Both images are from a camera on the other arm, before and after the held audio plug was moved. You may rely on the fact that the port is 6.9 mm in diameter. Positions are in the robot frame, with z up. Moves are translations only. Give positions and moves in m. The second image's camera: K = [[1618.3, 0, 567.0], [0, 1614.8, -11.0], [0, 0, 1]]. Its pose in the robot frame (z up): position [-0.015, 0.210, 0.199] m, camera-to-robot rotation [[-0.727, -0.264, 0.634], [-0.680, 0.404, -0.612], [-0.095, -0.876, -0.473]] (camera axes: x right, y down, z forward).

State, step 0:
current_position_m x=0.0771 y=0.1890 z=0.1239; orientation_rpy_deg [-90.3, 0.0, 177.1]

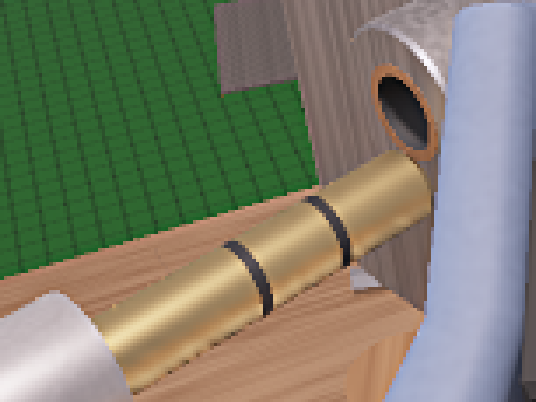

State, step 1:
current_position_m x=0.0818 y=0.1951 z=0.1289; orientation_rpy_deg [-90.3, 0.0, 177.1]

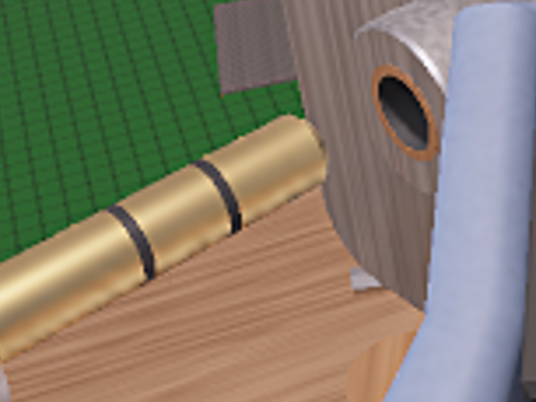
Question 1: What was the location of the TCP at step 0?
x=0.0771 y=0.1890 z=0.1239

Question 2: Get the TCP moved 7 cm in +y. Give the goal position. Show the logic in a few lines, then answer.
Now at x=0.0818 y=0.1951 z=0.1289
Move by x=0.0000 y=0.0700 z=0.0000
x: 0.0818 + 0.0000 = 0.0818
y: 0.1951 + 0.0700 = 0.2651
z: 0.1289 + 0.0000 = 0.1289
=> x=0.0818 y=0.2651 z=0.1289

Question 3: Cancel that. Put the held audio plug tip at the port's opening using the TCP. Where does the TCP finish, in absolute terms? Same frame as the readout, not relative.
x=0.0799 y=0.1869 z=0.1283

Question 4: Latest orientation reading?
[-90.3, 0.0, 177.1]
